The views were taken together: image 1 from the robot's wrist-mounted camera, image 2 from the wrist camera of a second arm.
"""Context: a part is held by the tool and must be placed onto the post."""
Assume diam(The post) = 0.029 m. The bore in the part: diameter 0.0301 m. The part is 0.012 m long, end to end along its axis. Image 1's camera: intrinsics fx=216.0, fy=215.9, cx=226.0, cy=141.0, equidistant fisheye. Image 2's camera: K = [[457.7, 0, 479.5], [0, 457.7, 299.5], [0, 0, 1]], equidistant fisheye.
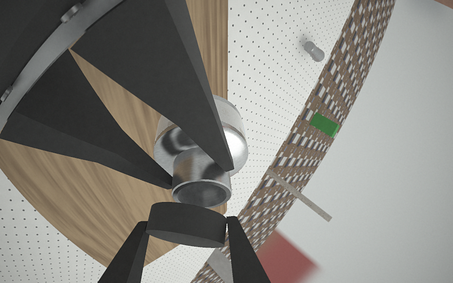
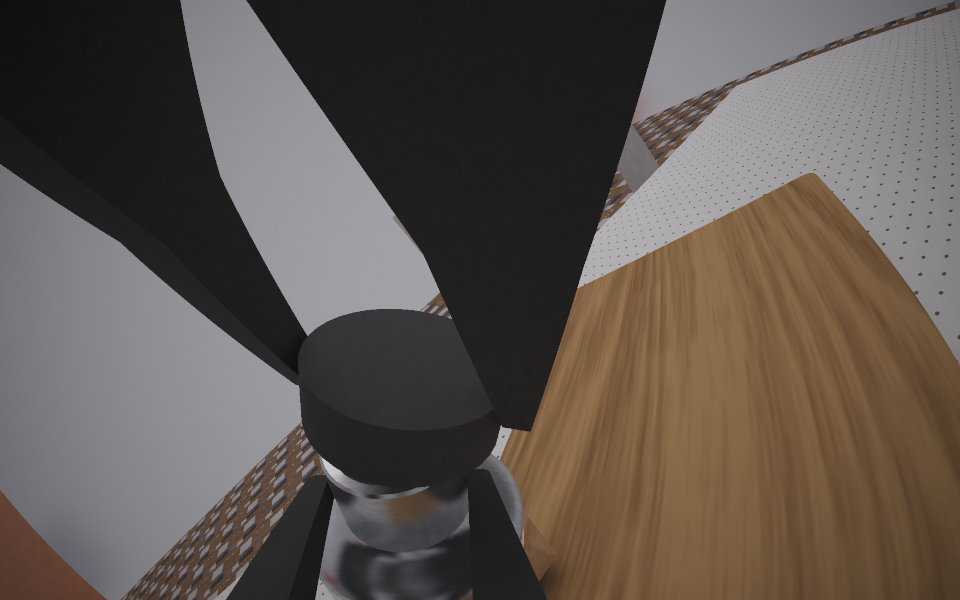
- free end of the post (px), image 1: [201, 196]
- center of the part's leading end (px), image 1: [188, 215]
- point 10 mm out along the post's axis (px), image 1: [202, 215]
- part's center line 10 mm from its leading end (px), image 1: [185, 237]
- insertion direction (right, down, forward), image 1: [-0.09, -0.73, 0.68]
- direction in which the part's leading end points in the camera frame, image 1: [0.10, -0.81, 0.58]
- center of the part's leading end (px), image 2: [400, 414]
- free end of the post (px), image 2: [389, 439]
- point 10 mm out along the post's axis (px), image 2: [380, 400]
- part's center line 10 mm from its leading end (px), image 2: [405, 366]
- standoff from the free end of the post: 10.6 mm
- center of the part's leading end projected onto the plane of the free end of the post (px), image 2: [410, 456]
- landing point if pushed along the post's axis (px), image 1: [188, 194]

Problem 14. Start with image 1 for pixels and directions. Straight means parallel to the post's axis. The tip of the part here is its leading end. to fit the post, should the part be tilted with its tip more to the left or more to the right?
left

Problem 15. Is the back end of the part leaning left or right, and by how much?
Left, 10°

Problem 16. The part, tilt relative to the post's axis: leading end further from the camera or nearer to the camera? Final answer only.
nearer

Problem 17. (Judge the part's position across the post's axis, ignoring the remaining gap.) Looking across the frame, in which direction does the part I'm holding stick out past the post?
To the left.

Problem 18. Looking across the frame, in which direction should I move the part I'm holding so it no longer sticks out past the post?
To the right.

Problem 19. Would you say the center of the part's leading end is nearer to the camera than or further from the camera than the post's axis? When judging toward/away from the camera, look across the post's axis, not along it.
nearer
